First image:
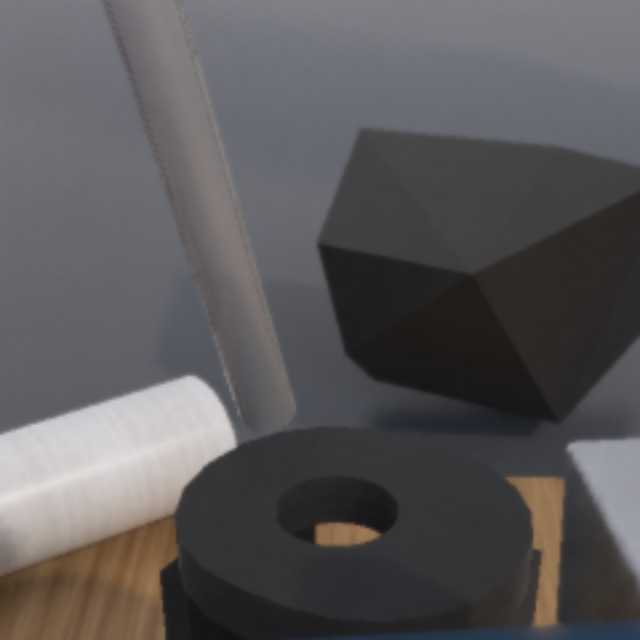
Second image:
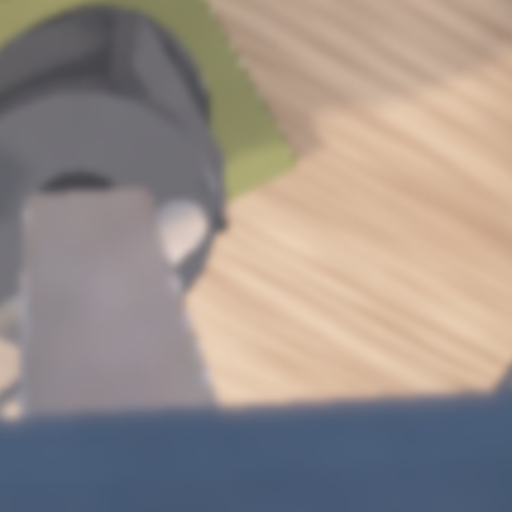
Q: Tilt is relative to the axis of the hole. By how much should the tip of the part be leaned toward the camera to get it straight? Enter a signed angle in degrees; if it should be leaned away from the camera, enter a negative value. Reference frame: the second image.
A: 16°
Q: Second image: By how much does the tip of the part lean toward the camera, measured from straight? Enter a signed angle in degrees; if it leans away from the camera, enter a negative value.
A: -16°
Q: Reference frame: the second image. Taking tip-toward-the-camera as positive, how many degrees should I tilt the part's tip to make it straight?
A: 16 degrees
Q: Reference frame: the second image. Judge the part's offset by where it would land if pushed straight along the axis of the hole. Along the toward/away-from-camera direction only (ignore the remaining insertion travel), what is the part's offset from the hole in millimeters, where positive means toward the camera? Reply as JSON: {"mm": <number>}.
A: {"mm": 2.2}
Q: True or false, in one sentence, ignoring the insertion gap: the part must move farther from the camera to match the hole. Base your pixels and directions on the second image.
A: True, it must move farther from the camera.
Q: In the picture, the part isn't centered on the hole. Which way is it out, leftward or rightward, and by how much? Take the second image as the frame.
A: Rightward, 10.3 mm
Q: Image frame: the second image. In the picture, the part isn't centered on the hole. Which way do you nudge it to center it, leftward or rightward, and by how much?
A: Leftward, 10.3 mm
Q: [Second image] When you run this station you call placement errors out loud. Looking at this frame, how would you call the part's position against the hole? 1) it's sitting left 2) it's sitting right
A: 2
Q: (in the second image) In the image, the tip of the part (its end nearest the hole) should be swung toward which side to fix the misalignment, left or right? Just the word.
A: left
